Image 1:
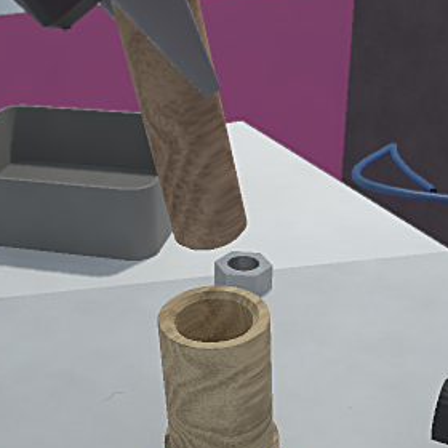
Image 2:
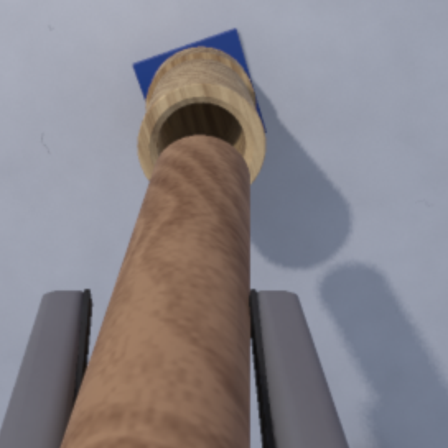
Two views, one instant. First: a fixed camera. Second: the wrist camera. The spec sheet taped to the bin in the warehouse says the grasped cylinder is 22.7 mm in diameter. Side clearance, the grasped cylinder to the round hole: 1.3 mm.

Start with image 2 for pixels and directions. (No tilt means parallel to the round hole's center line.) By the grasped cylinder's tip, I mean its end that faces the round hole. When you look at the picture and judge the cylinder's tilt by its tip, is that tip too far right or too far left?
The tip is too far right.
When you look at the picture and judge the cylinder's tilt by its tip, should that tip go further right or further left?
The tip should go further left.
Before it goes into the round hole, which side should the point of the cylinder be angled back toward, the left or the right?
It should be angled back toward the left.
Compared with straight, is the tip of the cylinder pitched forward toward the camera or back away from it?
The tip is pitched forward toward the camera.
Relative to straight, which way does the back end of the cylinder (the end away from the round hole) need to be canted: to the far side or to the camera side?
Camera side
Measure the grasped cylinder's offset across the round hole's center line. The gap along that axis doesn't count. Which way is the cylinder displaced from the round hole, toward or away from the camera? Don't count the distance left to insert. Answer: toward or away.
toward
